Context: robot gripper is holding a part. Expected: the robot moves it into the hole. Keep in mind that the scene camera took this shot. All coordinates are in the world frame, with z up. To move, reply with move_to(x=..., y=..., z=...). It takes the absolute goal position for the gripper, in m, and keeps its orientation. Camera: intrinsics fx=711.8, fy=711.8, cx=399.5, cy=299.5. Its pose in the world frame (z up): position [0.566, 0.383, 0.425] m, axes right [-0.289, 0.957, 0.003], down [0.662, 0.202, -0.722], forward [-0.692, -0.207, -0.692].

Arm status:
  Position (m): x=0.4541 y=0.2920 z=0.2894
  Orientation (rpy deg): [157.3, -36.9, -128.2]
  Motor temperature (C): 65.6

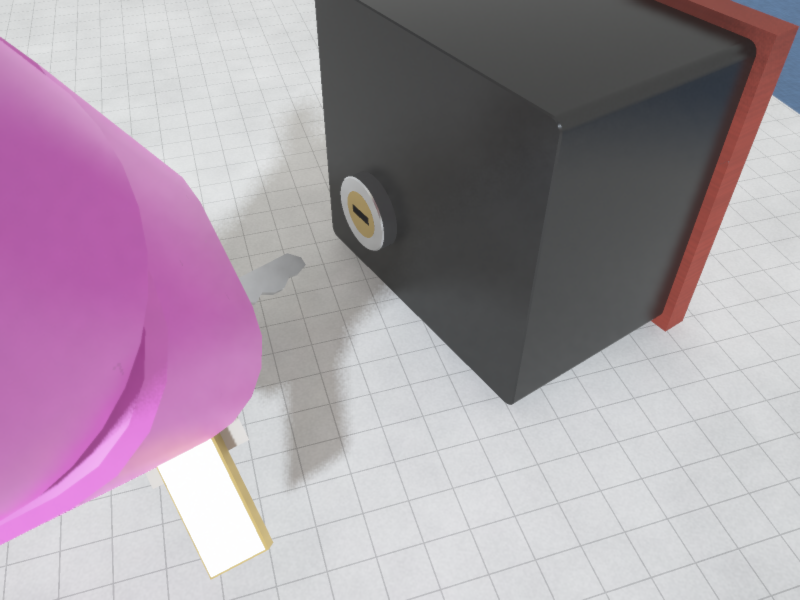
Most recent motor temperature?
65.6 C
